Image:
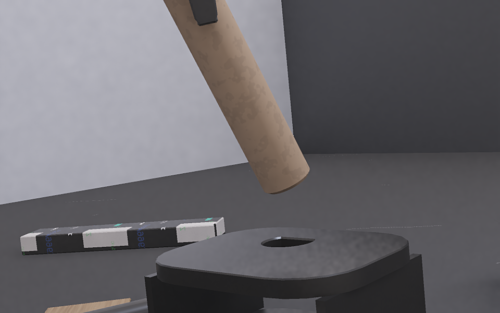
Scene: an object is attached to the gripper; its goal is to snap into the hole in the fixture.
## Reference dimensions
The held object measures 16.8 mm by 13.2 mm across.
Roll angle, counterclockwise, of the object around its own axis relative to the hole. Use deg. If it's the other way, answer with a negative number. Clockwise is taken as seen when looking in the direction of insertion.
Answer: 40

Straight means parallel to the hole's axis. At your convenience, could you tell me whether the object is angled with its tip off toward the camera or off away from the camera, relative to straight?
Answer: Away

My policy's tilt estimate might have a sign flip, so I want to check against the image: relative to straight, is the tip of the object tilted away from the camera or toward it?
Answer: The tip is tilted away from the camera.

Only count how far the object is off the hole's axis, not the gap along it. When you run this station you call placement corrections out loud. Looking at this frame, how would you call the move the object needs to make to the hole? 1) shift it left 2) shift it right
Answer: 1

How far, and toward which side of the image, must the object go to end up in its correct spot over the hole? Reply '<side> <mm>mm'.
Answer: left 1.8mm
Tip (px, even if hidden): [288, 182]
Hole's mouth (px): [287, 241]
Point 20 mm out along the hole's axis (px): [282, 181]
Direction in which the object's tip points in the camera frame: [0.45, 0.85, 0.26]
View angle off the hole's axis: 78 degrees
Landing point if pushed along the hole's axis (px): [293, 241]
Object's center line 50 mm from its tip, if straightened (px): [274, 29]
